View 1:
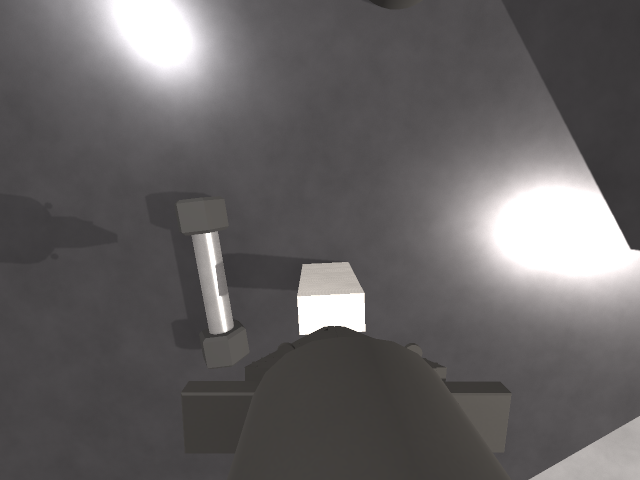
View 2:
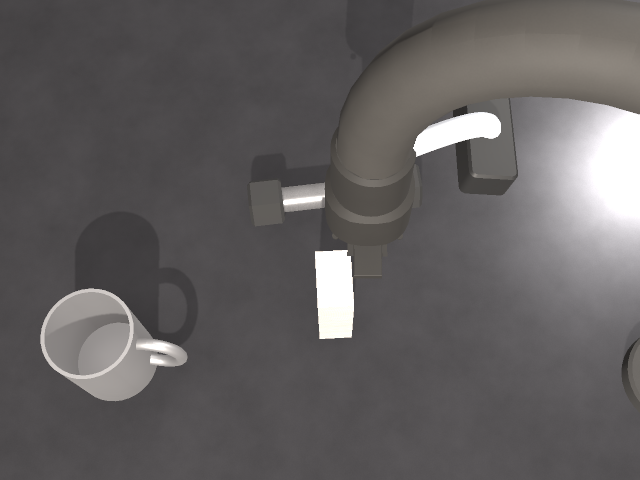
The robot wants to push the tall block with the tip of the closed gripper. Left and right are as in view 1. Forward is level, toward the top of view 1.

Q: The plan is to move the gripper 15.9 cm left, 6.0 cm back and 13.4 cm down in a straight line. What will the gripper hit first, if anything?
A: Nothing
